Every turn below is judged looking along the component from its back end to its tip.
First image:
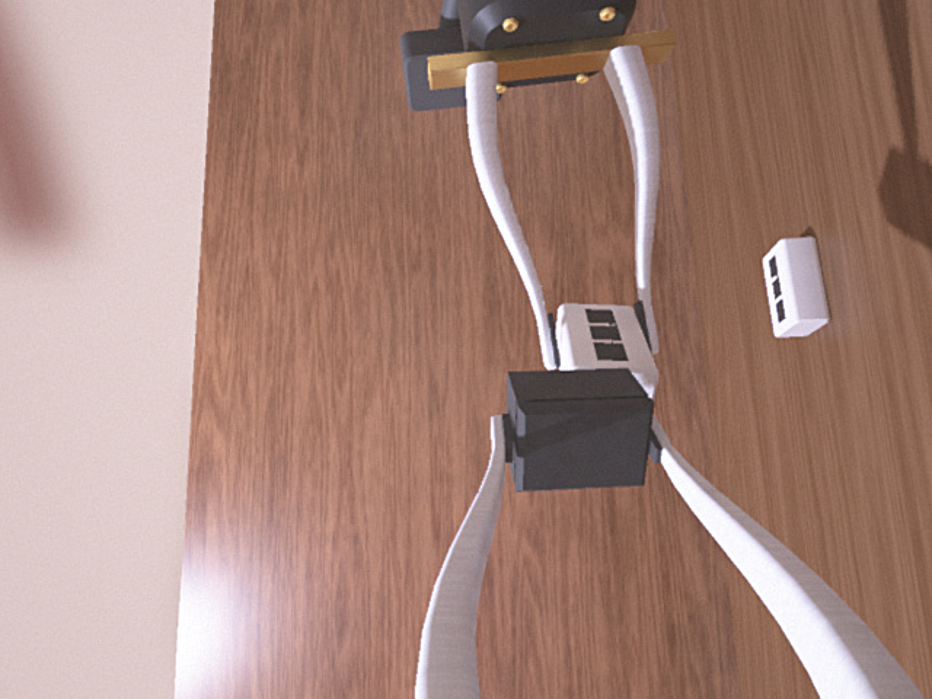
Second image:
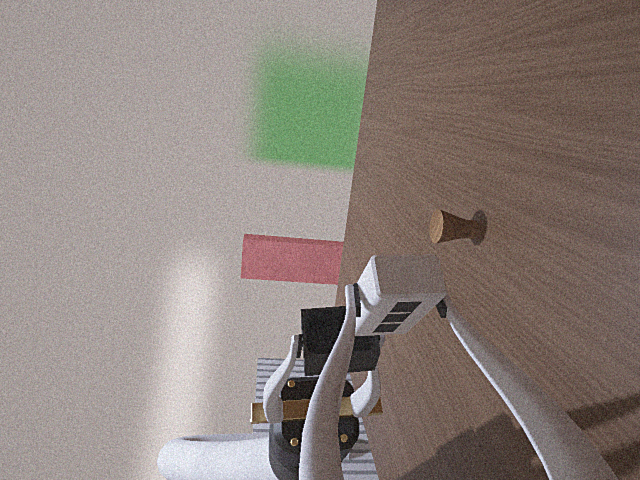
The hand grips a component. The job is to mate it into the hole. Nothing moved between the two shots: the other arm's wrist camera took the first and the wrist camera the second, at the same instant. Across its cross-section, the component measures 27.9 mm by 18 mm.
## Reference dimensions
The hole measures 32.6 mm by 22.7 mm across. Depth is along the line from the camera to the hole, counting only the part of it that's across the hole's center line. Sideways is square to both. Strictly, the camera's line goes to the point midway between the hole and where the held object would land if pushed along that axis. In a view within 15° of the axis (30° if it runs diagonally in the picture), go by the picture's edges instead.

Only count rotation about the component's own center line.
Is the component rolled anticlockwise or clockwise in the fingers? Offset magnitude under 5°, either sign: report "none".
anticlockwise
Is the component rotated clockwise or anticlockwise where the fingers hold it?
anticlockwise
